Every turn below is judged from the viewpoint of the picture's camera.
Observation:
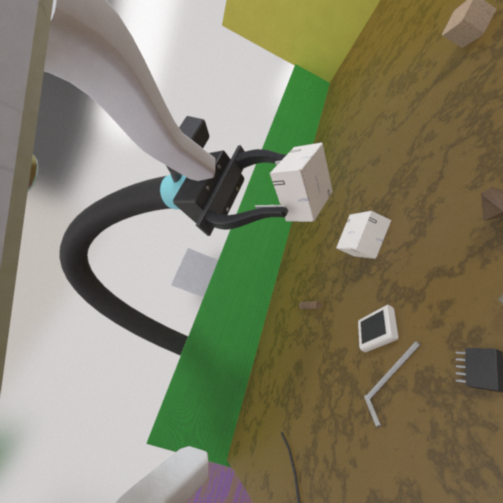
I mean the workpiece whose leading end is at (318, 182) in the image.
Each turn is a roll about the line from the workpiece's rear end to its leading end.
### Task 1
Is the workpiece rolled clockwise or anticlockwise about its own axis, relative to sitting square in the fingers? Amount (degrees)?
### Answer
19° clockwise
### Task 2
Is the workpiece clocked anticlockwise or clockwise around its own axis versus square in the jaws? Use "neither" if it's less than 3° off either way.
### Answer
Clockwise
